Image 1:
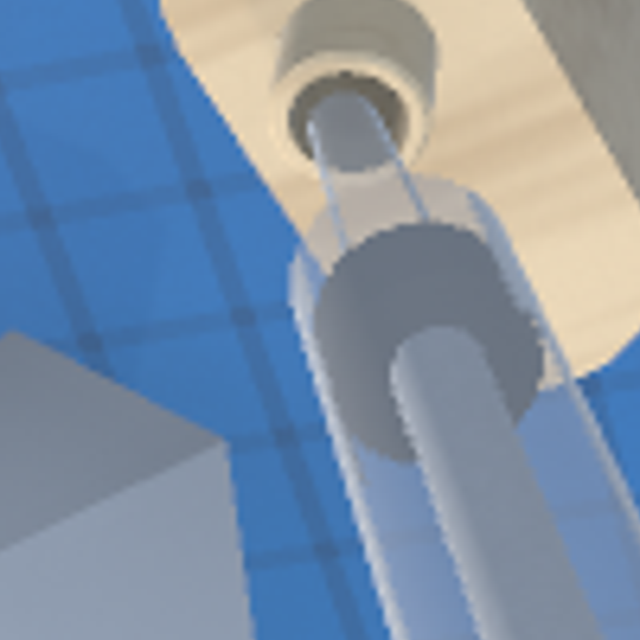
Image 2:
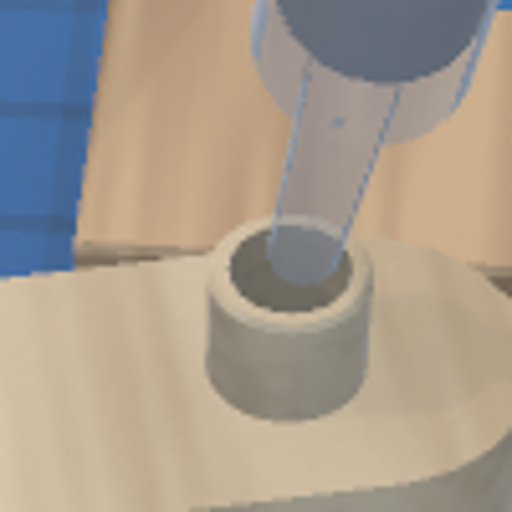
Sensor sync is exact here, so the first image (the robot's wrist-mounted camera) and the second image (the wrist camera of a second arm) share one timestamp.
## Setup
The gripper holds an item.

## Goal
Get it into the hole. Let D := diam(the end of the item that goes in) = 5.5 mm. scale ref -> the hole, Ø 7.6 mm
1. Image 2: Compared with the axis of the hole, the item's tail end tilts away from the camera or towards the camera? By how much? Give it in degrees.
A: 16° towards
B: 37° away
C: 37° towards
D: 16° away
A

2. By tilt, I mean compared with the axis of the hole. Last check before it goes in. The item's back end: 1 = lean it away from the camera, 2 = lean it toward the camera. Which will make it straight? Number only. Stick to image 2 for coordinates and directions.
1

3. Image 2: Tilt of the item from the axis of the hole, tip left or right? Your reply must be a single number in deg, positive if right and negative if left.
-7

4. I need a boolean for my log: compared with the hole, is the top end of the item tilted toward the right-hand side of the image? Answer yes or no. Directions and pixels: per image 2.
yes
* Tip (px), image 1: (343, 125)
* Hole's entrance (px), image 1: (349, 122)
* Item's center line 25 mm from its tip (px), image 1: (415, 310)
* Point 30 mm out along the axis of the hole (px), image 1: (304, 446)
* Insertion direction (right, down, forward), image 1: [0.01, -0.52, 0.86]
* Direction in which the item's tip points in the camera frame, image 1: [-0.23, -0.34, 0.91]
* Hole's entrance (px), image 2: (290, 268)
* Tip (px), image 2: (303, 253)
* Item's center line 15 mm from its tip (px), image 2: (344, 108)
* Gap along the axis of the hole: 1 mm
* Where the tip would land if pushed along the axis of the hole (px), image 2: (302, 268)
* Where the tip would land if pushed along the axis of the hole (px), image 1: (345, 113)

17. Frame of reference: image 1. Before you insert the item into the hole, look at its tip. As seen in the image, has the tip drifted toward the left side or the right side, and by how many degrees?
The left side, 12 degrees

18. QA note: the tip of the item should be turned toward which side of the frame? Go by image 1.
Right
